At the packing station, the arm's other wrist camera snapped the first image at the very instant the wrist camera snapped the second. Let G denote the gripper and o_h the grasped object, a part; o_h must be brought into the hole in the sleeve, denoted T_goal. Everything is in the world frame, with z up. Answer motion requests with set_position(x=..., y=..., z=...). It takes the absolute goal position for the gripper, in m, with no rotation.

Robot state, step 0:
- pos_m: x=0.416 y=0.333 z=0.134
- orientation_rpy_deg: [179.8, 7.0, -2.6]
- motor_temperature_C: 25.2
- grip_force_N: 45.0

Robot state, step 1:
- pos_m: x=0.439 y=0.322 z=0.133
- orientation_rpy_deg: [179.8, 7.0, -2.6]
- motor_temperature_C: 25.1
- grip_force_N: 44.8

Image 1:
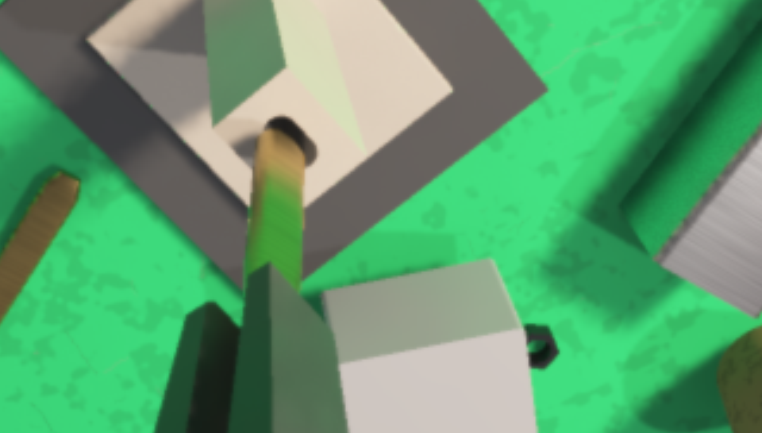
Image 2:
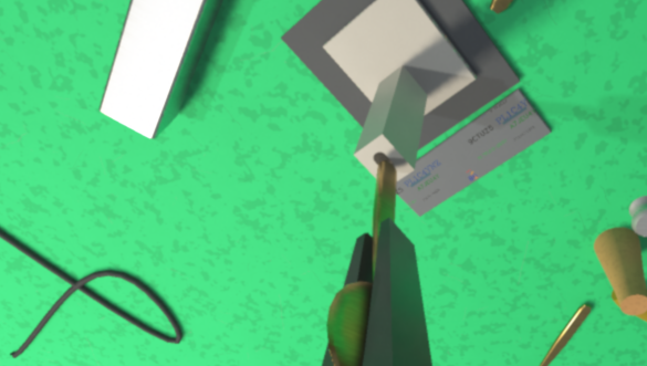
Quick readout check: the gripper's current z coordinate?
0.133
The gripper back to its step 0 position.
set_position(x=0.416, y=0.333, z=0.134)
